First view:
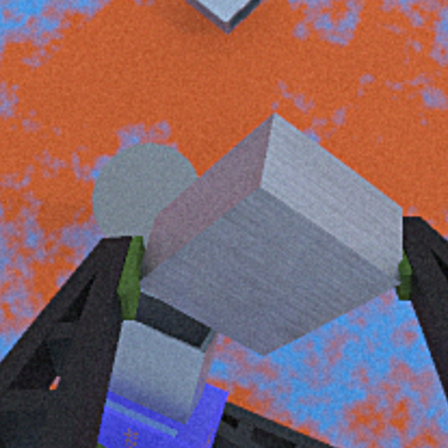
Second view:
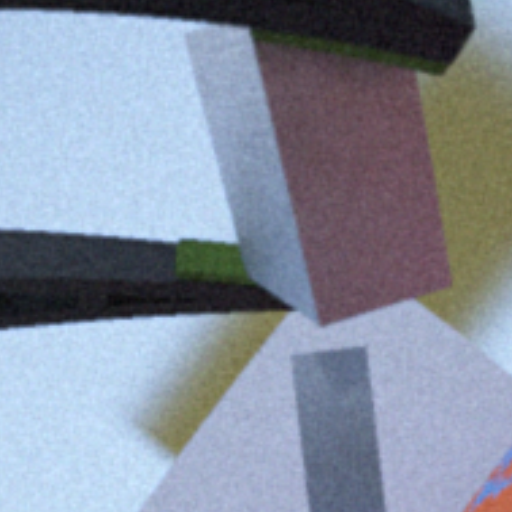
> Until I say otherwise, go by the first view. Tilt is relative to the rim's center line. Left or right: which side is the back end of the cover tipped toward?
Right
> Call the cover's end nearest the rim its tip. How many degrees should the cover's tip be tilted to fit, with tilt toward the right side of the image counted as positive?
27°
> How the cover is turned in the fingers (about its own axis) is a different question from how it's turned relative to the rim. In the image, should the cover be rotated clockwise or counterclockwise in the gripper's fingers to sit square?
counterclockwise
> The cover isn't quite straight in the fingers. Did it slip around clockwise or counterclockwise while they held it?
It slipped around clockwise, 14 degrees.
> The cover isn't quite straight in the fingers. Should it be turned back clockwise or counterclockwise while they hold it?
It should be turned back counterclockwise, 14 degrees.
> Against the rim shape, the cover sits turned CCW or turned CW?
CCW
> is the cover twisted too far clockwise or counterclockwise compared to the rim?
counterclockwise
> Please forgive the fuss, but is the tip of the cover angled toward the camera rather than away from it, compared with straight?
No
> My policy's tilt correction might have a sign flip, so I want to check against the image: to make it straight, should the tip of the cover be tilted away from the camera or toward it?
The tip should be tilted toward the camera.
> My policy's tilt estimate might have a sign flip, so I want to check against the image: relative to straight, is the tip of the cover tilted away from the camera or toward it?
The tip is tilted away from the camera.
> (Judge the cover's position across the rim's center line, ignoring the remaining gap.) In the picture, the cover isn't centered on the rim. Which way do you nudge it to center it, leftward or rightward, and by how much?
Leftward, 6 mm
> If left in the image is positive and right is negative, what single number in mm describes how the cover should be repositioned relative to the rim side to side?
+6 mm
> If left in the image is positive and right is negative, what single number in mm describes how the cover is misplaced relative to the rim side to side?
-6 mm
